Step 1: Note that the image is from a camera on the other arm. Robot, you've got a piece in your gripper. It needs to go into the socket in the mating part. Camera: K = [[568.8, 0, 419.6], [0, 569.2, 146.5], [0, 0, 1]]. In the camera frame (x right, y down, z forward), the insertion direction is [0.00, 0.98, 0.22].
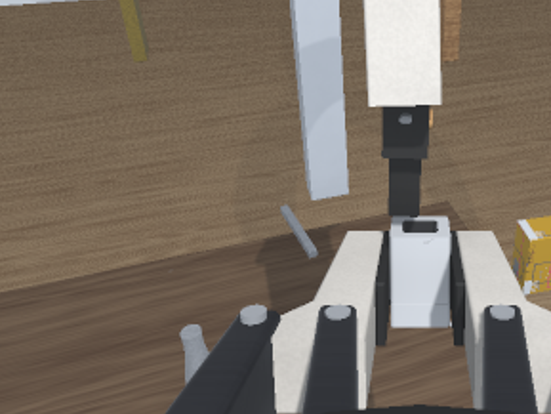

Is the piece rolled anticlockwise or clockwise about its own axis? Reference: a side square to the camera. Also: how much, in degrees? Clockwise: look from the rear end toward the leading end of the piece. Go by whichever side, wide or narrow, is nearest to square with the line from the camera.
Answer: Hard to tell from this view: probably between 14° clockwise and 15° anticlockwise. A closer look or another angle would help.

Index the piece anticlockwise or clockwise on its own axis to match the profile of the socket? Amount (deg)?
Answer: Hard to tell from this view: somewhere between 25° clockwise and 5° anticlockwise. I'd look again from closer, or from another side.

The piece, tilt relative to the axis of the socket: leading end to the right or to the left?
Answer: left

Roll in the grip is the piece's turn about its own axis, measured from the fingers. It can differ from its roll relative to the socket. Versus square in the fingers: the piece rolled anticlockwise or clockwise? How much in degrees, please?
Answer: Can't tell exactly from this view: probably between 7° clockwise and 22° anticlockwise. I'd look again from closer, or from another side.

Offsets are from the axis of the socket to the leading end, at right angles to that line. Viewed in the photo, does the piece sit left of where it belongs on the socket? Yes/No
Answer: Yes

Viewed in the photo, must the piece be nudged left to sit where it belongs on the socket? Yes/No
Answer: No

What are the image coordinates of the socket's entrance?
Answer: [420, 226]

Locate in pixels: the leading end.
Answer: [404, 211]

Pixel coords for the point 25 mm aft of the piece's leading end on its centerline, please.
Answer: [406, 113]

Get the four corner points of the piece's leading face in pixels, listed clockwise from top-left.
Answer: [389, 205], [419, 206], [419, 217], [387, 216]

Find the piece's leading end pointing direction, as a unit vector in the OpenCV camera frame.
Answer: [-0.03, 0.97, 0.25]

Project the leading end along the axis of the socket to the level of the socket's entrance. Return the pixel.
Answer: [404, 226]
